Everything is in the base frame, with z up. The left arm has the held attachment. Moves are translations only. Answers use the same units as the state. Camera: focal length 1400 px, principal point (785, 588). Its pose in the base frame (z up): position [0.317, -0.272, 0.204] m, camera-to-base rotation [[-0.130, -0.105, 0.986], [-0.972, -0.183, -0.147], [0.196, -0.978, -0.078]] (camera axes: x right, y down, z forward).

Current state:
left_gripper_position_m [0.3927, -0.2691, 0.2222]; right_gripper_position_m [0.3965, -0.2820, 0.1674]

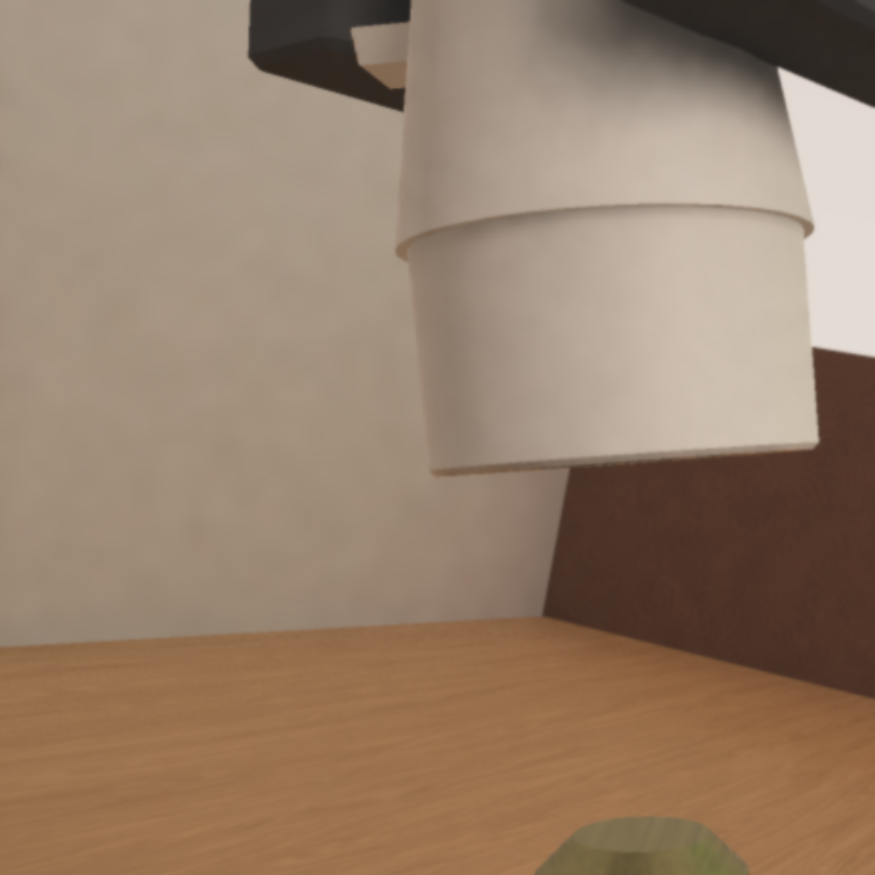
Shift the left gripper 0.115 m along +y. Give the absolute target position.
[0.3927, -0.1541, 0.2222]
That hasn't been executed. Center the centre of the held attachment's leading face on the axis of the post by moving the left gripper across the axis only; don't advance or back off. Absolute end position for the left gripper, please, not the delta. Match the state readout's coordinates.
[0.3912, -0.2697, 0.2223]
